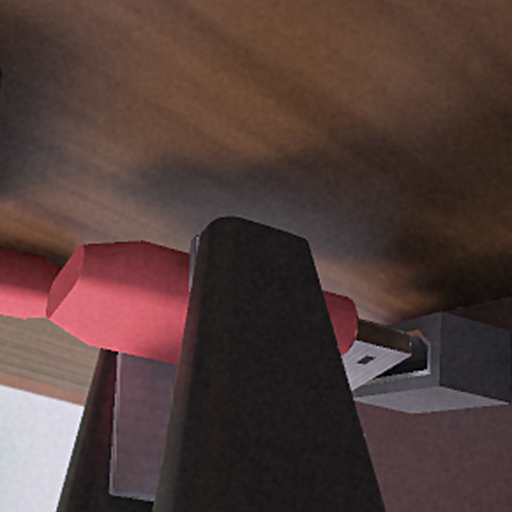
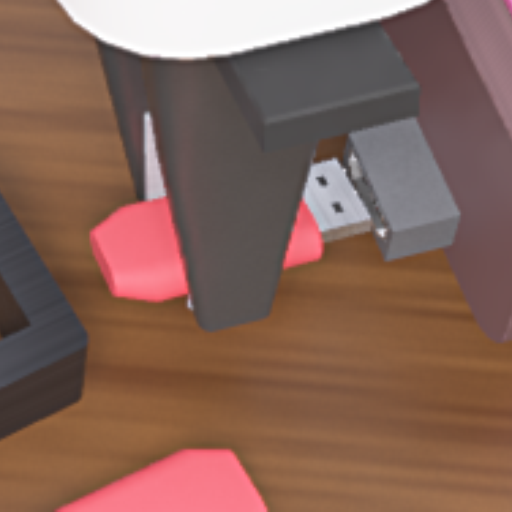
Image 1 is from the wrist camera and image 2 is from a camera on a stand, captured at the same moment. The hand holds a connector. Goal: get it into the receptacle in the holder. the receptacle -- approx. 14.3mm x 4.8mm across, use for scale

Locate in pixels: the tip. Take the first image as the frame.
(377, 359)
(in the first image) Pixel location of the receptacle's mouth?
(391, 357)
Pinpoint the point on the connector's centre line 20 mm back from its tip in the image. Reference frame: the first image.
(241, 326)
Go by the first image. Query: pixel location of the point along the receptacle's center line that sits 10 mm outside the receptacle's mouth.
(327, 341)
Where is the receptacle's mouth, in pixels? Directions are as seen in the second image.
(367, 197)
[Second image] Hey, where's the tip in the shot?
(354, 198)
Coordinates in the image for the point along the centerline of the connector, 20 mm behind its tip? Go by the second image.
(237, 228)
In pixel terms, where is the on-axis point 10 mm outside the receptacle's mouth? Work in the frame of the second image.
(308, 211)
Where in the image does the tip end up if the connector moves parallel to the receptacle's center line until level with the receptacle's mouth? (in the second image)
(367, 194)
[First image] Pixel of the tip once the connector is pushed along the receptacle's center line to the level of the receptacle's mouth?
(391, 363)
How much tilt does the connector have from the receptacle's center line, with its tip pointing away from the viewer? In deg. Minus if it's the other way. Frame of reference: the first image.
0
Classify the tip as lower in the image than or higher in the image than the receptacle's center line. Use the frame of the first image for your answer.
lower
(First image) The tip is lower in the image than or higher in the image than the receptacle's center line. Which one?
lower
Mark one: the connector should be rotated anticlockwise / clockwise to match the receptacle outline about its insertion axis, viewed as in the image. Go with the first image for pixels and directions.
clockwise
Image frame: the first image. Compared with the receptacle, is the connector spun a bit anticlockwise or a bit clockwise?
anticlockwise
